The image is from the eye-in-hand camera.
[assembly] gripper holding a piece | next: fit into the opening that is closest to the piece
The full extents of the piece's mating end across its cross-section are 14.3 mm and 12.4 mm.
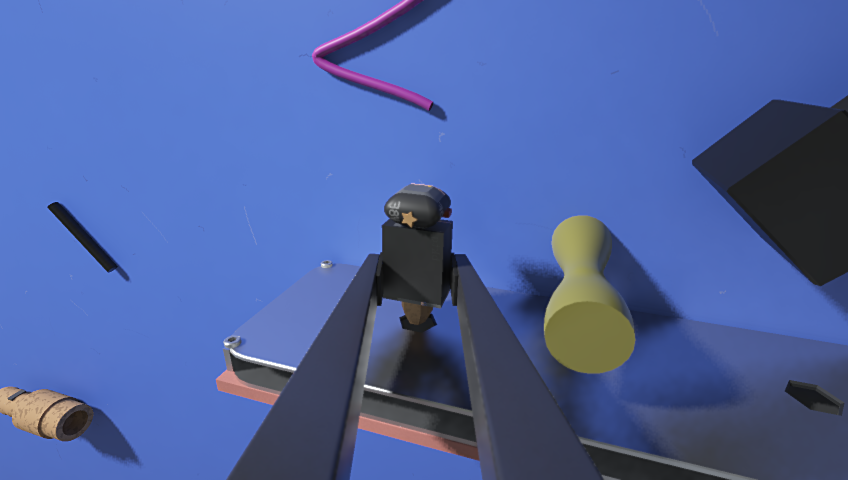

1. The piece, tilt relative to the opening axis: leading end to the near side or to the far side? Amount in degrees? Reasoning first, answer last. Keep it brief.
Leading end at (416, 320)
50 mm back along its center line: (418, 211)
If it were straight, that would be at (418, 212)
The difference has a component of 0.2 px to the far side
At about 0.83 px/mm, that's 0.2 / 0.83 = 0.2 mm
Its tail end leans asin(0.2 / 50) = 0° that way
Answer: 0°
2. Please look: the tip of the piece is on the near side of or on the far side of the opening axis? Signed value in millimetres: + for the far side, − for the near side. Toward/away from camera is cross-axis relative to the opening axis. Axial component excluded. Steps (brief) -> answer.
Leading end at (416, 320), opening at (417, 321)
Gap along the axis ≈ 0.3 mm
Pushed straight in, it lands at (416, 320)
Its miss has a component of 0.2 px to the far side
Scale that way ≈ 1.29 px/mm
Offset = 0.2 / 1.29 = 0.2 mm
Answer: 0.2
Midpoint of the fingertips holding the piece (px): (417, 266)
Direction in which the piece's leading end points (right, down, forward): [-0.02, 0.92, 0.39]
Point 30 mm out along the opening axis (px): (418, 259)
